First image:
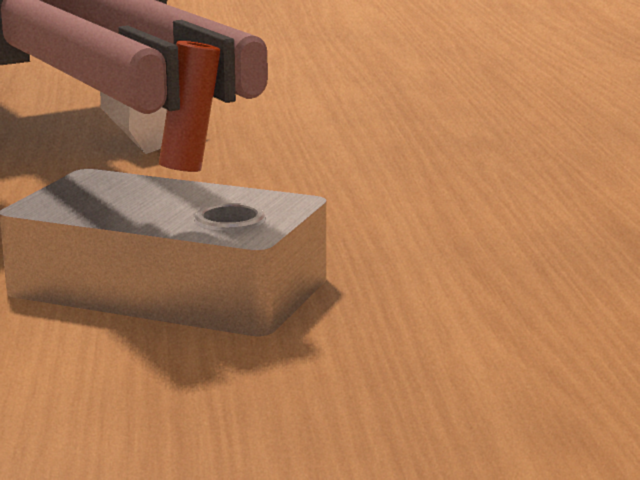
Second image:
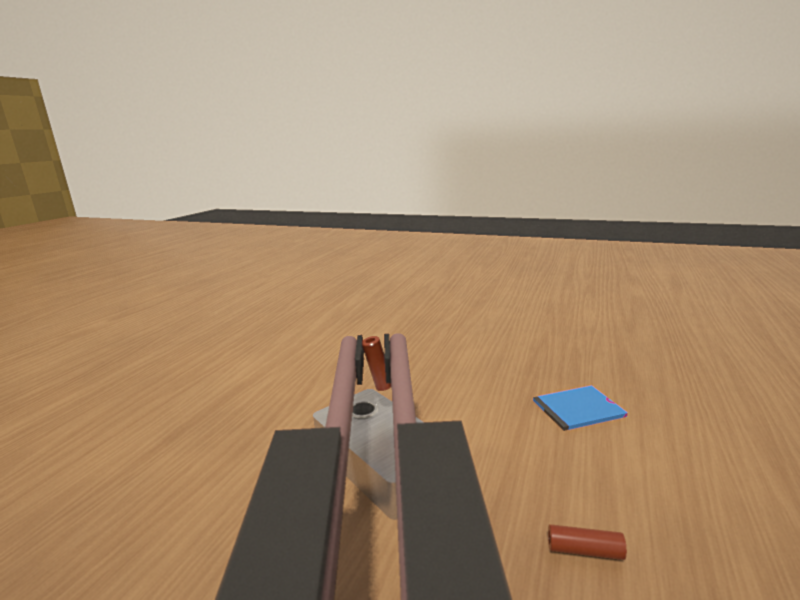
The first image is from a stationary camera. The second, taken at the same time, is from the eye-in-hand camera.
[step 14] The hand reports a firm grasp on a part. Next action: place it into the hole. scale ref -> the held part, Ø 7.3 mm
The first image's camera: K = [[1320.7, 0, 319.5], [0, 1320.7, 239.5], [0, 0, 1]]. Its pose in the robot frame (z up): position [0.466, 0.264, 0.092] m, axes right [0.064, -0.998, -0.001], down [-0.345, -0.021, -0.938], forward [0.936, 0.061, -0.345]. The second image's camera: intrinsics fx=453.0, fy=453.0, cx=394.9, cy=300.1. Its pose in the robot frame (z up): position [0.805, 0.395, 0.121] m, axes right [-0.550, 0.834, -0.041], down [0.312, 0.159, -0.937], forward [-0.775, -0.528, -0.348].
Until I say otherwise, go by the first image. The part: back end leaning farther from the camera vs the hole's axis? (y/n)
Yes

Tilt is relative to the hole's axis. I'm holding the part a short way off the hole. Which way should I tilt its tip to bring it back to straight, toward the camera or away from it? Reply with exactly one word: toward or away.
away

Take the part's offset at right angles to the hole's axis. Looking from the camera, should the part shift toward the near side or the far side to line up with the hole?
Far side

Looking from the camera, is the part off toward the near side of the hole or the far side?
Near side

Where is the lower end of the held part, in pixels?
[180, 166]

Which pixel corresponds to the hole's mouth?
[229, 213]

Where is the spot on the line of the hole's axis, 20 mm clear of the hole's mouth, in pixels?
[226, 101]

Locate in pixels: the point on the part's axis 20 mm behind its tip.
[198, 49]

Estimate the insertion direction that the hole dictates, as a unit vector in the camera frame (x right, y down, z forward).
[0.00, 0.94, 0.35]

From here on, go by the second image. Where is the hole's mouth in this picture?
[363, 408]

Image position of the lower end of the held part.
[384, 385]

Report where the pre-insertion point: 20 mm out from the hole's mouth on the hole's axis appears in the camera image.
[359, 364]

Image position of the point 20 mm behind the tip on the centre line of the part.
[370, 342]

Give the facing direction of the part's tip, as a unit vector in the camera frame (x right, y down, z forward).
[0.25, 0.90, 0.36]

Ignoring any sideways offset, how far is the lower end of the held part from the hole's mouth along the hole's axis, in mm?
10 mm

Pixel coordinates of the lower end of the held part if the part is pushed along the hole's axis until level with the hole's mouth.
[385, 407]

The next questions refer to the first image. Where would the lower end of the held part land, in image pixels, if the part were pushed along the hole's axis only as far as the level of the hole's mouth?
[182, 222]
